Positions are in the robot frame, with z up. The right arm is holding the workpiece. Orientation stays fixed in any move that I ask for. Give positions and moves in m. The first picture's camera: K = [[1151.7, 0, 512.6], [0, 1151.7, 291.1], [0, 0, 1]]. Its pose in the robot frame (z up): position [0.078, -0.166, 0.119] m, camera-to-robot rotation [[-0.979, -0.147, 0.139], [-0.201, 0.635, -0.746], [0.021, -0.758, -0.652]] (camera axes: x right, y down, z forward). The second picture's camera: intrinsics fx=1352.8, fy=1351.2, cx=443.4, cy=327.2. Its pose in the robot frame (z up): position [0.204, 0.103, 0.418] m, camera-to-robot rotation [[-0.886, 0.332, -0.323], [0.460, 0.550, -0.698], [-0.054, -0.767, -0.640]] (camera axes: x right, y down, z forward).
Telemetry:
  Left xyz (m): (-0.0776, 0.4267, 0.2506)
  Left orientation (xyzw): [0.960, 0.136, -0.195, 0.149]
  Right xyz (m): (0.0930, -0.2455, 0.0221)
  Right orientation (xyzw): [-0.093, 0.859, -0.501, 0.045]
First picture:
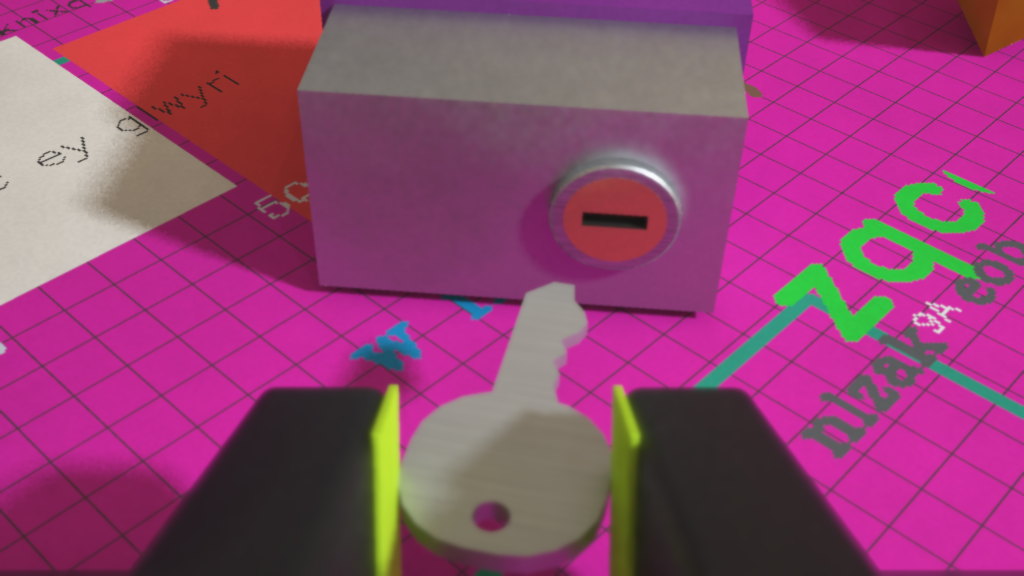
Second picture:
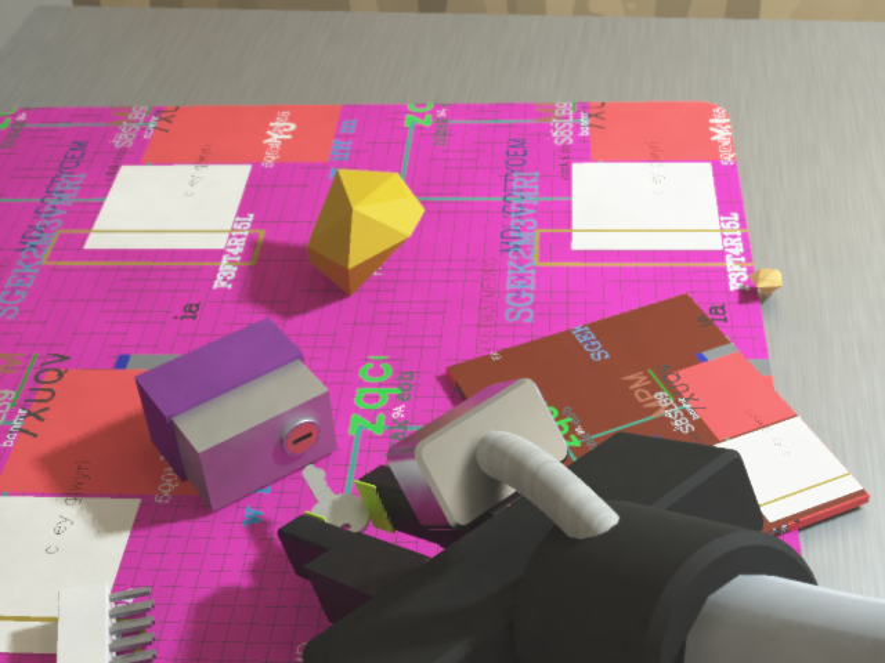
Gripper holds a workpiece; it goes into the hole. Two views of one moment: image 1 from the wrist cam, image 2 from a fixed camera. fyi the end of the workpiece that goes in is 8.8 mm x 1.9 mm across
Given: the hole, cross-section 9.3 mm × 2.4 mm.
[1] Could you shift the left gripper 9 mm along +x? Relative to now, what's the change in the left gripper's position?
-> (0.0090, 0.0000, 0.0000)
